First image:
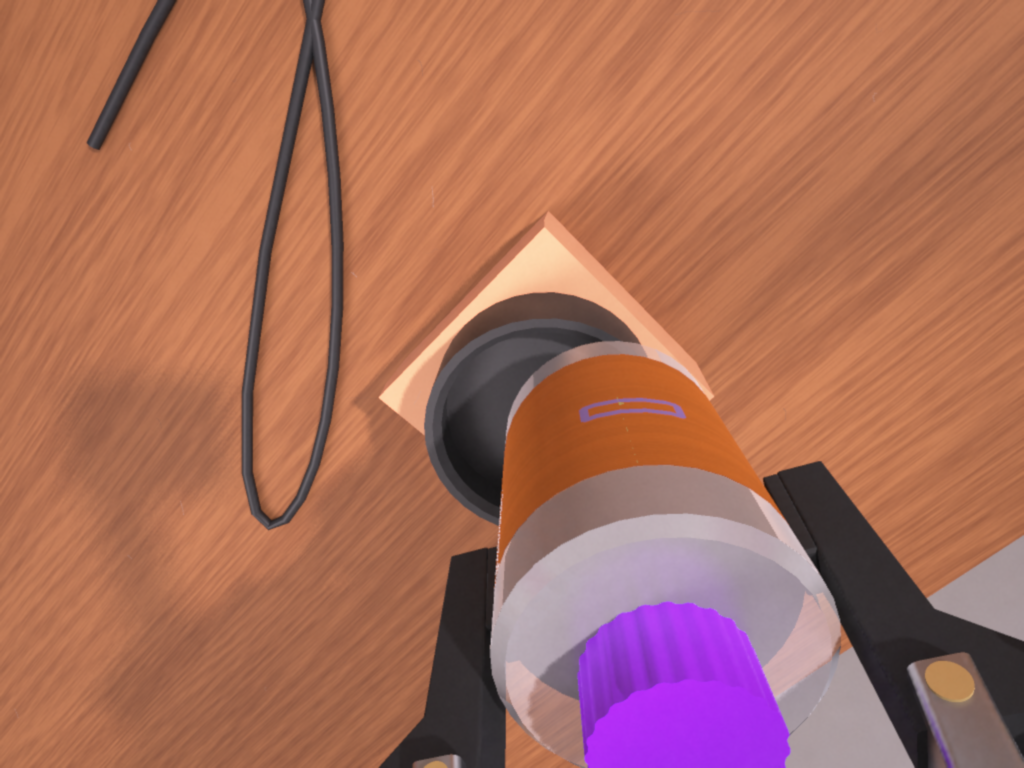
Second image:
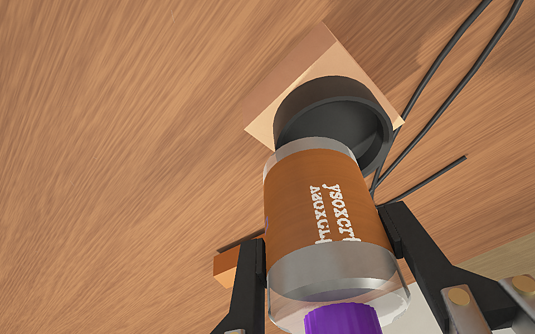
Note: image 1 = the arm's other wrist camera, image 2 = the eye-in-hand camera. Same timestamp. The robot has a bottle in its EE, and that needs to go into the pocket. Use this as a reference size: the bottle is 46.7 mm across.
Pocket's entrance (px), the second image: (333, 149)
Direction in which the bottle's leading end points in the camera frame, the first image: [0.03, -0.38, 0.92]
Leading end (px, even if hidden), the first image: (607, 434)
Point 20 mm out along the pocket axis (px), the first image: (546, 478)
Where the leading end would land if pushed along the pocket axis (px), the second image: (305, 158)
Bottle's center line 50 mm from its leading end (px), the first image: (642, 577)
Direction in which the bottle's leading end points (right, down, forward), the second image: [-0.04, -0.68, 0.73]
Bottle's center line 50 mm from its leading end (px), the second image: (328, 263)
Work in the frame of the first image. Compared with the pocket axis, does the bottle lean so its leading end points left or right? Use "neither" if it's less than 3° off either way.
neither
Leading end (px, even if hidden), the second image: (308, 171)
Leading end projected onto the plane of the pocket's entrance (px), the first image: (603, 414)
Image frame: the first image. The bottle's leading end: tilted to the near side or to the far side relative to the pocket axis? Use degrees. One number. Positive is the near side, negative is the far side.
-1
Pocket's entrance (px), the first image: (545, 434)
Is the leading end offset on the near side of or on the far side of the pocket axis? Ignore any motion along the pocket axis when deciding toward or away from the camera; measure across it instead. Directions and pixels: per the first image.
Near side
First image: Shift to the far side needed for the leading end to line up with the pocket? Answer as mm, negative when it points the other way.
3.9
